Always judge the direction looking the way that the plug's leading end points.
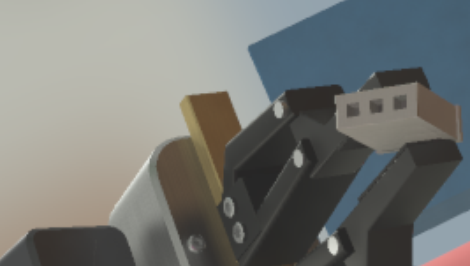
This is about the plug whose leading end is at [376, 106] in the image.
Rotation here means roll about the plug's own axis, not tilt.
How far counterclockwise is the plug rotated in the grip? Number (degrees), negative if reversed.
21
